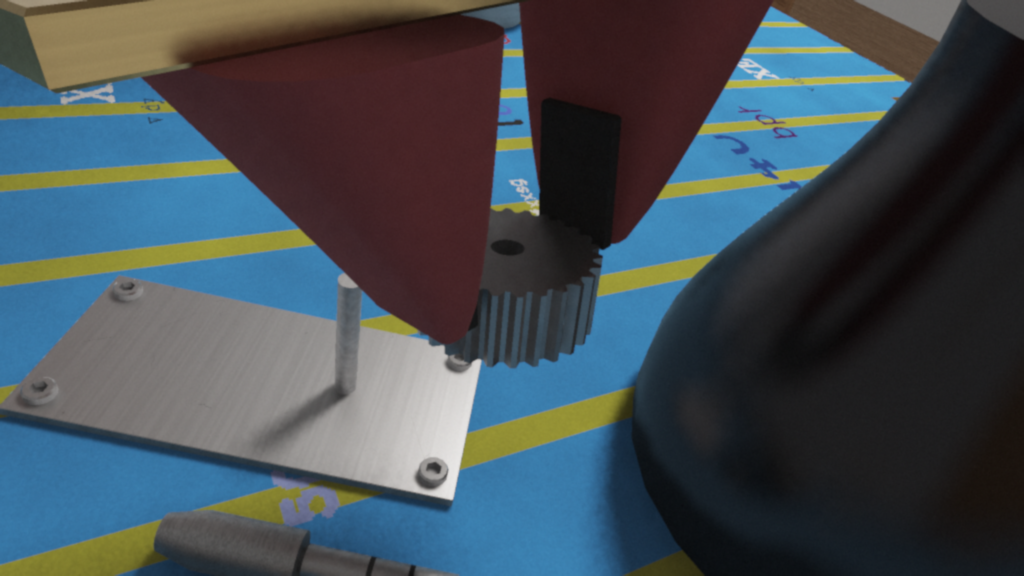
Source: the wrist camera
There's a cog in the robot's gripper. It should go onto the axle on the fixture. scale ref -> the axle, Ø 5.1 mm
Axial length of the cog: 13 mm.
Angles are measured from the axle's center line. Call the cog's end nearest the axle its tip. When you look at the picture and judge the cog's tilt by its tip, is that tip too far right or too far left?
The tip is too far right.
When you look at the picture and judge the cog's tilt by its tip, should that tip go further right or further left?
The tip should go further left.
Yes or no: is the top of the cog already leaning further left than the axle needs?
yes
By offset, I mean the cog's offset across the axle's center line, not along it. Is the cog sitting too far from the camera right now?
No
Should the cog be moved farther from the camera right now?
Yes
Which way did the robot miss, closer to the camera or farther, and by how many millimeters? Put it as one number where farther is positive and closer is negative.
-22 mm
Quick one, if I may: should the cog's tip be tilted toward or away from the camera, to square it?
Away
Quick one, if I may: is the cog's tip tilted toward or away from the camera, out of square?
Toward
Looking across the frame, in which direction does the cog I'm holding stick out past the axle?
To the right.
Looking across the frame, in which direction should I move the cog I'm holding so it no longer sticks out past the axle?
To the left.
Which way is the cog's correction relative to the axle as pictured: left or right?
Left
